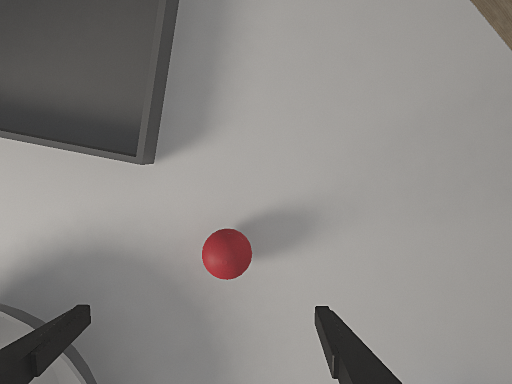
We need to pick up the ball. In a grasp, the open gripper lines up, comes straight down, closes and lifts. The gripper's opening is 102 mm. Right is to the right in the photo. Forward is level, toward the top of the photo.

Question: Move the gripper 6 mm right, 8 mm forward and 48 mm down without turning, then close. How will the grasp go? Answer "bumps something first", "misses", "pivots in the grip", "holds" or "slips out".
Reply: slips out
